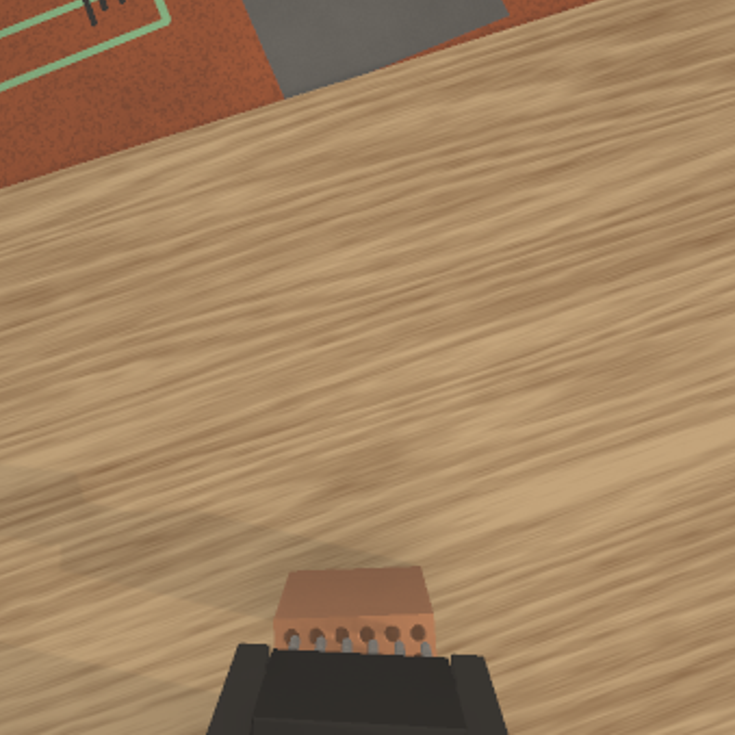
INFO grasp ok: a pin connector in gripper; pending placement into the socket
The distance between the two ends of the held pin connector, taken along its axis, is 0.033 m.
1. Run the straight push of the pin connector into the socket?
Not yet. Twist the pin connector 4 degrees counterclockwise, as seen from its back end. Shift the pin connector 1 mm left. Then slide it straight in.
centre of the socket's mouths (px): [354, 650]
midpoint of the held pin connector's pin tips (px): [359, 658]
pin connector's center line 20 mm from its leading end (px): [358, 718]
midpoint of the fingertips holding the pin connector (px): [359, 683]
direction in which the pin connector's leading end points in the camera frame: [0.04, 0.21, 0.98]
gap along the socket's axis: 4 mm
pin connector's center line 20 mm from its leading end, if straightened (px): [359, 716]
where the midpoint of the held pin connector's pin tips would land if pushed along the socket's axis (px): [359, 650]
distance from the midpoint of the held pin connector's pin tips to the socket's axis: 1 mm
